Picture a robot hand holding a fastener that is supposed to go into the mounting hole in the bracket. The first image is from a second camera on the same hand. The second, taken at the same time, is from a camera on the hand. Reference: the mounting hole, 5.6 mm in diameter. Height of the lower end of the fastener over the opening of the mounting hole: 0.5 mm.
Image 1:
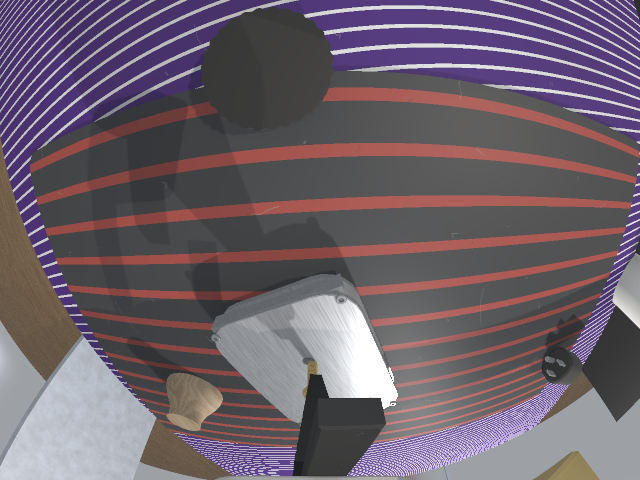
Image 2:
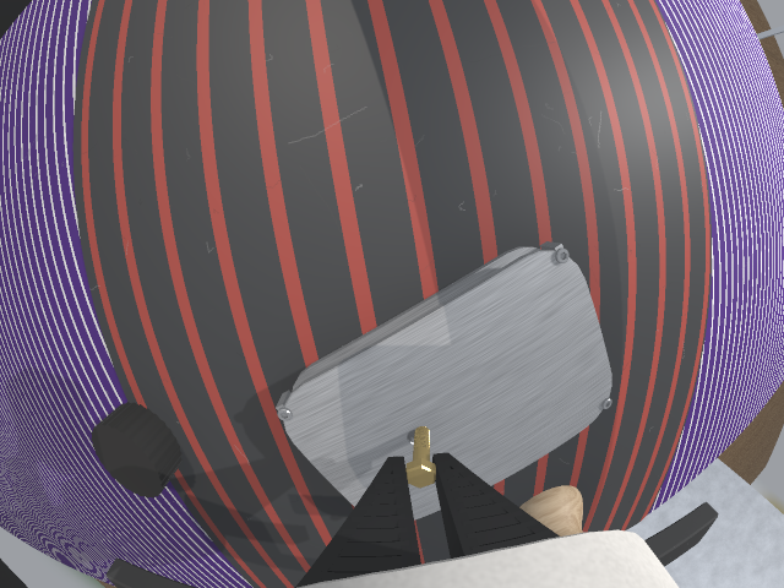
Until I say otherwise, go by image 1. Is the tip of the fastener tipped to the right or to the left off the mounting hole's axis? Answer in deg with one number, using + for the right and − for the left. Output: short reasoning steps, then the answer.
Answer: Tip at (312, 364)
10 mm back along its center line: (312, 378)
If it were straight, that would be at (312, 380)
The difference has a component of 0.3 px to the right
At about 2.17 px/mm, that's 0.3 / 2.17 = 0.1 mm
Its tail end leans asin(0.1 / 10) = 1° that way, so its tip points to the left
Final answer: -1

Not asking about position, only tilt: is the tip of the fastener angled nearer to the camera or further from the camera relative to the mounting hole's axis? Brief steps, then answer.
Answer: Tip at (312, 364)
10 mm back along its center line: (312, 378)
If it were straight, that would be at (312, 380)
The difference has a component of 1.9 px nearer to the camera
At about 1.19 px/mm, that's 1.9 / 1.19 = 1.6 mm
Its tail end leans asin(1.6 / 10) = 9° that way, so its tip points further from the camera
Final answer: further

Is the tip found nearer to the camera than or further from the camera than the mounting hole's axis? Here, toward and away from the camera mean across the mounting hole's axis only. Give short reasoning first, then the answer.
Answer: Image 1: tip at (312, 364), mounting hole at (308, 361)
Image 2: tip at (422, 432), mounting hole at (416, 436)
Let g be the gap along the axis, d the offset away from image 1's camera, and s the offset to the right in image 1
s ≈ 2.0 mm
In image 1 it looks 1.5 mm out along the axis: 0.78 g + 0.63 d - 0.01 s = 1.5
In image 2 it looks 2.1 mm across the axis (right is positive): 0.99 d + 0.1 s = 2.1
Solving: g = 0.4 mm, d = 1.9 mm
Final answer: further
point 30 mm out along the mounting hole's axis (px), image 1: (307, 414)
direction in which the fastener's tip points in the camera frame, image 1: [-0.02, -0.26, 0.96]
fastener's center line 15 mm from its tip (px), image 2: (421, 463)
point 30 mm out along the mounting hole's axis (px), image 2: (431, 507)
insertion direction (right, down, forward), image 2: [-0.04, -0.20, 0.98]
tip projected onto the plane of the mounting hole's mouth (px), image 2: (422, 431)
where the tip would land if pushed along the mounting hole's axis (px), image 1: (312, 363)
